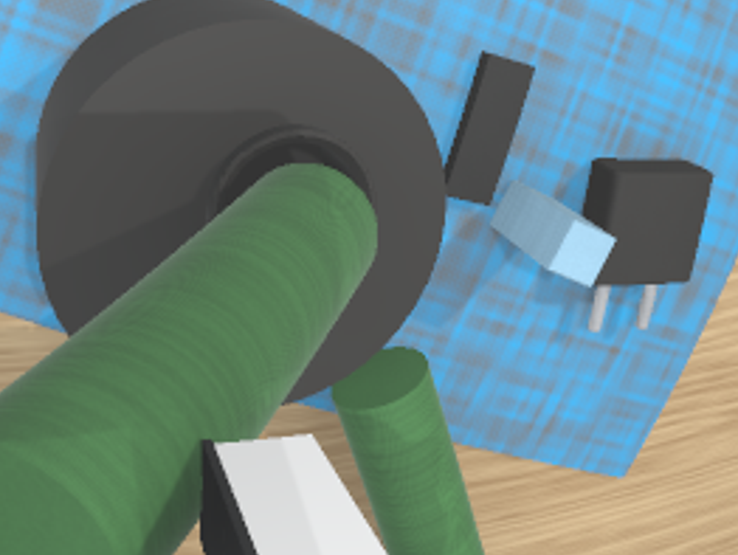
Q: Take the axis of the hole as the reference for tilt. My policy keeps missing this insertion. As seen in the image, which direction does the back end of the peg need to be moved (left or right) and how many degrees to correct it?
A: Right, 30.5 degrees
